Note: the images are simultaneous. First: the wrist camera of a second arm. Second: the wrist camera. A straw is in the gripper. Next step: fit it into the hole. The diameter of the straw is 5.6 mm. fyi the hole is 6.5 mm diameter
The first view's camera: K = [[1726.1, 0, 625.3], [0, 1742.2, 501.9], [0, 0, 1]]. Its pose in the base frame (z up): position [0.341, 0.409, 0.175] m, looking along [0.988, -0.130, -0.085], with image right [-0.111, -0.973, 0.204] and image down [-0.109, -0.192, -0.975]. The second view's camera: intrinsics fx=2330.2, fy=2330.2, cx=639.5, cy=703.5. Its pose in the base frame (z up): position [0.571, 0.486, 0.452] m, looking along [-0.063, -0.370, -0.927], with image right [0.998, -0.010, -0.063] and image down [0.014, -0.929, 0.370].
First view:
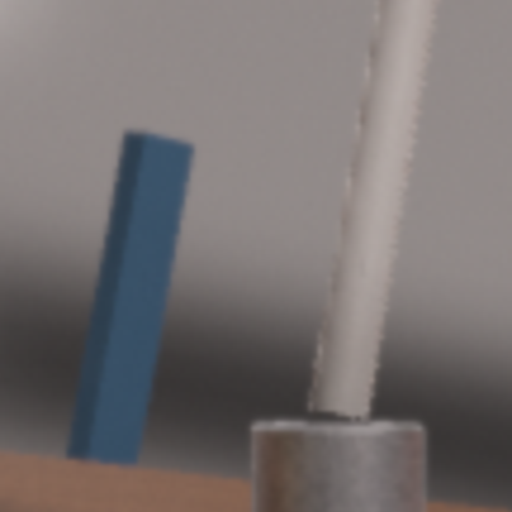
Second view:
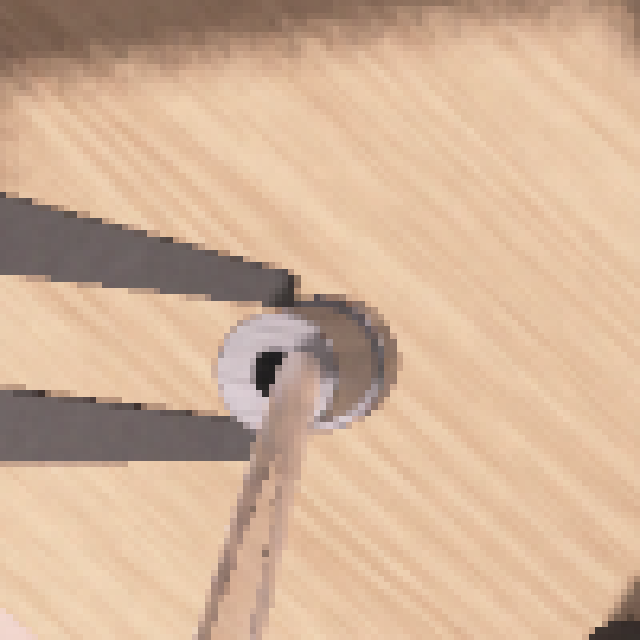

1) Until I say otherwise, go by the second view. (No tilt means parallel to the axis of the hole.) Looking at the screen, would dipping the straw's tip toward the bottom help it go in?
Yes
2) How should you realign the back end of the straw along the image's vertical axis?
Tilt it up
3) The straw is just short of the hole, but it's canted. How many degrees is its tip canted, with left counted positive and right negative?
+7°
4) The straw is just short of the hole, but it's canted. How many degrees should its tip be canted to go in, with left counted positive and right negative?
-7°
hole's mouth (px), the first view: (337,424)
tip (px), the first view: (337,415)
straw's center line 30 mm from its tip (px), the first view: (389,108)
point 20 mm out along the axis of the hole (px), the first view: (336,207)
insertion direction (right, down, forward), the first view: [-0.01, 1.00, 0.08]
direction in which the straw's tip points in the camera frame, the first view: [-0.16, 0.99, -0.05]
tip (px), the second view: (300,372)
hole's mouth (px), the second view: (276,373)
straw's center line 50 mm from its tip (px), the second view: (274,469)
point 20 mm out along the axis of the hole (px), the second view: (245,381)
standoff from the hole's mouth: 0.7 mm
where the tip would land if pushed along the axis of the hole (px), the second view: (301,372)
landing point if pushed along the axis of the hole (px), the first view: (337,423)
